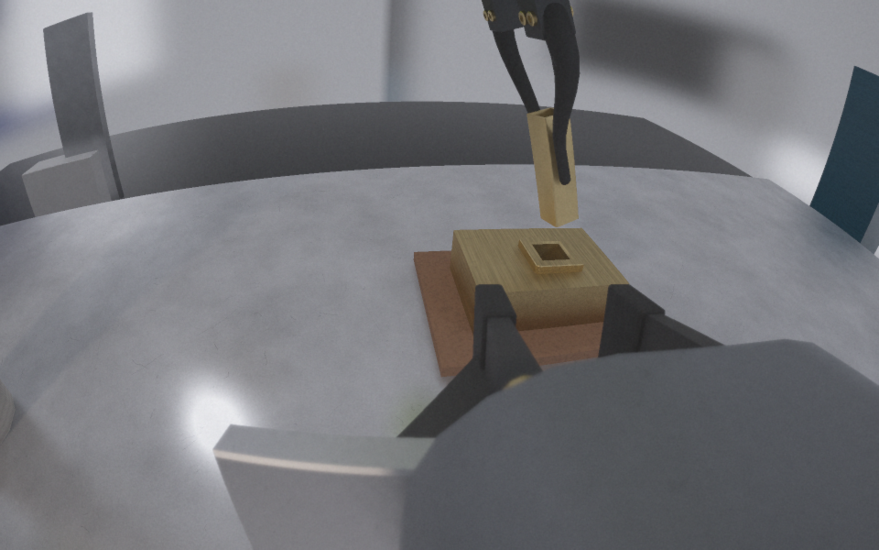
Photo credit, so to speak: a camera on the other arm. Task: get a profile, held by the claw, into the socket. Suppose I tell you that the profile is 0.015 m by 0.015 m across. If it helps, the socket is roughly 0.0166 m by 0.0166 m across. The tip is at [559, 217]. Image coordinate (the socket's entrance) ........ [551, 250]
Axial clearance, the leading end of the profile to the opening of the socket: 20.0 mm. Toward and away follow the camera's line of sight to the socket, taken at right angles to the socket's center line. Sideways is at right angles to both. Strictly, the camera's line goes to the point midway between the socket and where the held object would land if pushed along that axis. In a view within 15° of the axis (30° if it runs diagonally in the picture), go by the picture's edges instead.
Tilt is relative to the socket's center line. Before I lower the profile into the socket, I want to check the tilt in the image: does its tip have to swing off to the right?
No
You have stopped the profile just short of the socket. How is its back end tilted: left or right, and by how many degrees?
Left, 16.2°
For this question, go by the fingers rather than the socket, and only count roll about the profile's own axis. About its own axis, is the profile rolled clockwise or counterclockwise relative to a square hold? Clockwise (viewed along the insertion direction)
Counterclockwise
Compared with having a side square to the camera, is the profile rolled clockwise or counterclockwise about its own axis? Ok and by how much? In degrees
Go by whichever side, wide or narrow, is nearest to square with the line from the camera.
Counterclockwise, 34.7°
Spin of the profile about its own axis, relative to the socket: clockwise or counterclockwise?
Counterclockwise
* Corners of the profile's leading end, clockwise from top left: [539, 217], [562, 208], [579, 218], [556, 228]
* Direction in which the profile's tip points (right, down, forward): [0.22, 0.81, 0.55]
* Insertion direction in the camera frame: [-0.07, 0.81, 0.58]
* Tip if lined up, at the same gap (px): [559, 217]
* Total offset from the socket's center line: 0.1 mm
